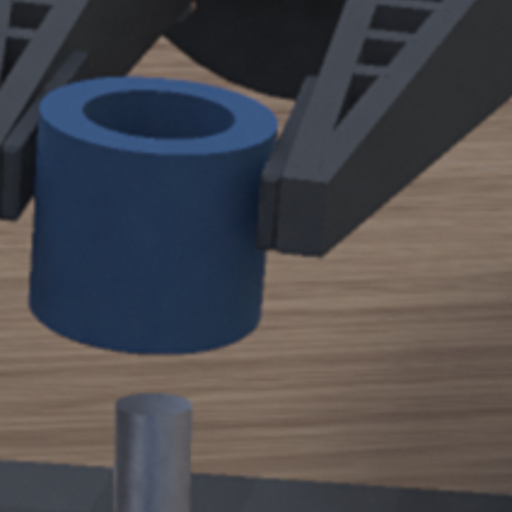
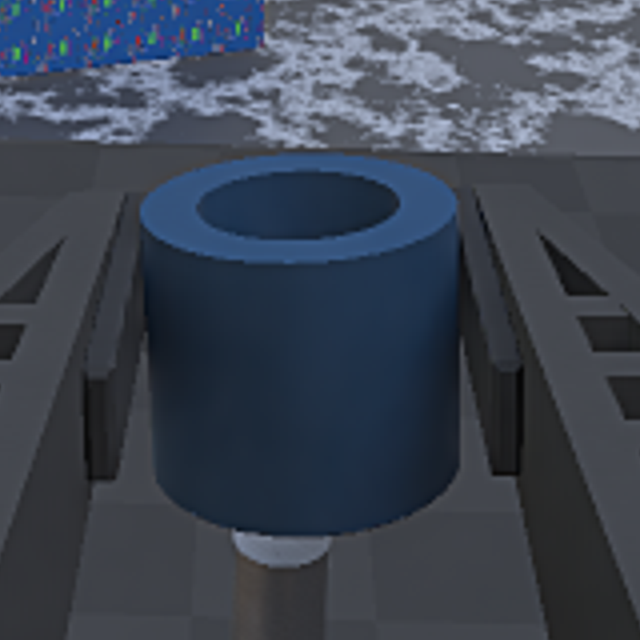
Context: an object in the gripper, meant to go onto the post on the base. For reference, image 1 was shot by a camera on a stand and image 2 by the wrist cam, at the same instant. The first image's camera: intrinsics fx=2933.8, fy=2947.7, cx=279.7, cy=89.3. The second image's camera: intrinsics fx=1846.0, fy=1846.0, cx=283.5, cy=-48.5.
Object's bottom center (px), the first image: (144,310)
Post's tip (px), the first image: (153,404)
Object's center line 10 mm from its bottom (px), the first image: (152,207)
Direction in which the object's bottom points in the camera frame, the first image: [-0.08, 0.95, 0.30]
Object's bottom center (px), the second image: (306,460)
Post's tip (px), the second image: (281,536)
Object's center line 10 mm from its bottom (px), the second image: (302,326)
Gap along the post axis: 8.1 mm
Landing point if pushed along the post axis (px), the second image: (302,557)
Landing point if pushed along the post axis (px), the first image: (142,395)
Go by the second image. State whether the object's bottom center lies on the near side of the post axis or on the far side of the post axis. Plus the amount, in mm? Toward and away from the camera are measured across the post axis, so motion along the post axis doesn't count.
2.4 mm to the near side
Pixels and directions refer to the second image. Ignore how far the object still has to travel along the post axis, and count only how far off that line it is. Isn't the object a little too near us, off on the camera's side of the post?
Yes
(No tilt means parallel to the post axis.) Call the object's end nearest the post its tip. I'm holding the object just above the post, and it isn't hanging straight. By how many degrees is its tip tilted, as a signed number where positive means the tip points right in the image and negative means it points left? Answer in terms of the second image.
4°
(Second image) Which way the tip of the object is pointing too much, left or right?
It points too much to the right.
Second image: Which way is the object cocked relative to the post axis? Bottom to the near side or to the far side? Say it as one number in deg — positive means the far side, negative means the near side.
-6
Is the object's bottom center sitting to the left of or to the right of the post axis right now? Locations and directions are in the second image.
Right
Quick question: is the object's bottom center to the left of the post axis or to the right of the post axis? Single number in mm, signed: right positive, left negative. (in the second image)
1.5
